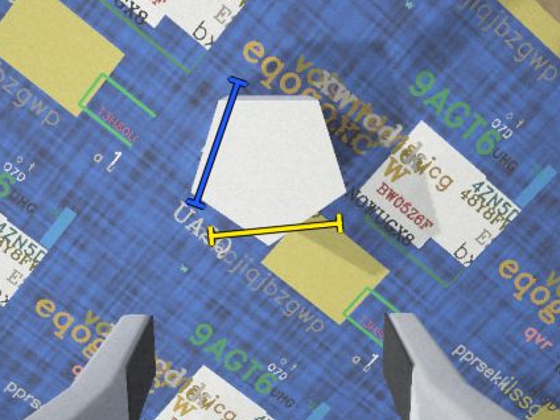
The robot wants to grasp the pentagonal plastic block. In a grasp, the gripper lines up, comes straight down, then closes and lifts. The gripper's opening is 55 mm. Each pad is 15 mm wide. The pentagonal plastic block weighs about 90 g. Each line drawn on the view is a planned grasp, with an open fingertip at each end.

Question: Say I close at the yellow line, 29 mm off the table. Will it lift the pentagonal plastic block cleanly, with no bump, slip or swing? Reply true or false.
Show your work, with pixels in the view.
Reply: Open fingertips: [211, 236] and [339, 223]
Way in: clear.
The fingers overlap it by 11 mm from their tips.
They meet a corner or a slope.
That's too steep for friction to hold.
Answer: false
